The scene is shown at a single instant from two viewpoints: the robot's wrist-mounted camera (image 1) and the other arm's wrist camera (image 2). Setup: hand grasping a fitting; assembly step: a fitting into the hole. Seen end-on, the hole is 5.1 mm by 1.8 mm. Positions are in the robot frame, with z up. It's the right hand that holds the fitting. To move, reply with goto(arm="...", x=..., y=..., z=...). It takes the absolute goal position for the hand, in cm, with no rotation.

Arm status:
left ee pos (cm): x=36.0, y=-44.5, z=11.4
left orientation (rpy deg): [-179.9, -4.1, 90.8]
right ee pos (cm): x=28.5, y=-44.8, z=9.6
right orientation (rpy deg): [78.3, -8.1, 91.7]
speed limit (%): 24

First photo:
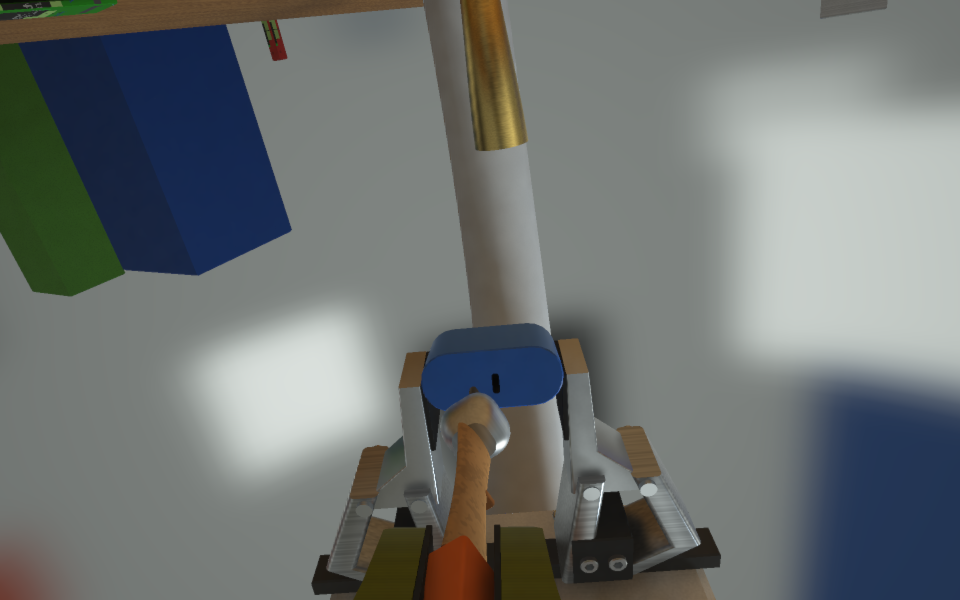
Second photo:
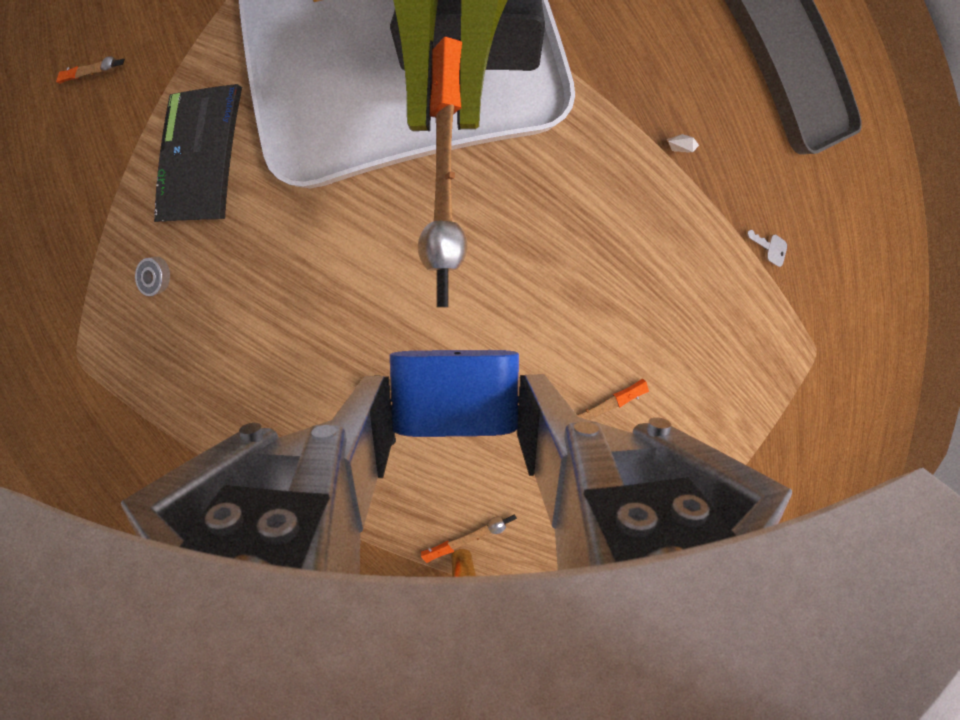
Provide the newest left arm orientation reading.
[-179.9, -4.1, 90.8]
